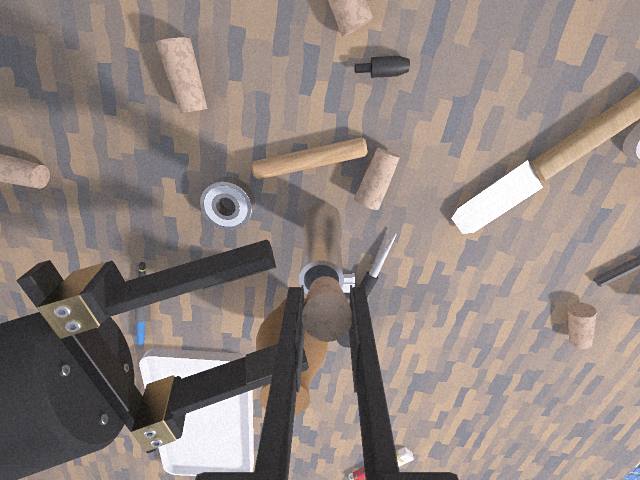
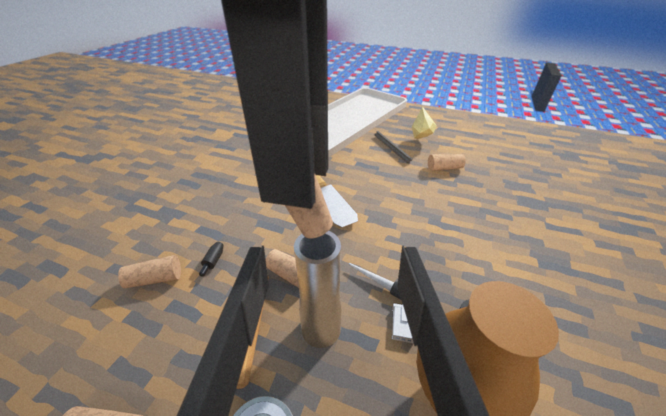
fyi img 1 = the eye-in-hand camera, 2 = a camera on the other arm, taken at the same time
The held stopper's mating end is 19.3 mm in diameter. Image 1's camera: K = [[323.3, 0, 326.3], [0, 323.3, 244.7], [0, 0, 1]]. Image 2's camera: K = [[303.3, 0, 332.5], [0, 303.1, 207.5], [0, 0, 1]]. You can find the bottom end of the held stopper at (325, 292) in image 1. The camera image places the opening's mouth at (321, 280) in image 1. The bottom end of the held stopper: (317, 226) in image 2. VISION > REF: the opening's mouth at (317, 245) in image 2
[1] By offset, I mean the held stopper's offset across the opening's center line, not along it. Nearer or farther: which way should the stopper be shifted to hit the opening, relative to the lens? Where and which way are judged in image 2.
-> Nearer
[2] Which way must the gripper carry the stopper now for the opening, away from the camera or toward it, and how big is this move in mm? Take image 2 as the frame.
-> Toward the camera, 2.3 mm.
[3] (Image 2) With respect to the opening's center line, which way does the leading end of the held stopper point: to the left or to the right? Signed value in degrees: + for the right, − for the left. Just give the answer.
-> +19
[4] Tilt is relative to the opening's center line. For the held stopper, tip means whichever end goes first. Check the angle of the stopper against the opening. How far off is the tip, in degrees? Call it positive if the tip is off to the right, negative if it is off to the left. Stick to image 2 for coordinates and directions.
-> +19°
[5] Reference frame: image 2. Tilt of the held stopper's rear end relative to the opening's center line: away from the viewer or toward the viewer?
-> Away
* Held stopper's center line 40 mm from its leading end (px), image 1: (327, 317)
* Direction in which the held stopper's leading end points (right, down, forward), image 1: [-0.02, -0.11, 0.99]
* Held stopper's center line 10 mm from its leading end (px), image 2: (310, 211)
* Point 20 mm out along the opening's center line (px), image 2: (316, 218)
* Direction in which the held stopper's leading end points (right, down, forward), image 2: [0.33, 0.77, 0.54]
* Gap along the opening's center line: 12.1 mm
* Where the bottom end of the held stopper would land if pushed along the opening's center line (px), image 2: (318, 242)
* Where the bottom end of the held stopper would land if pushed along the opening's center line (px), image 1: (325, 279)
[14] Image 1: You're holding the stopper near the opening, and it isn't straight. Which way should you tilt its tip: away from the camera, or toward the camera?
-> toward
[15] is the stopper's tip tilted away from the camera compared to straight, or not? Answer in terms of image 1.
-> yes
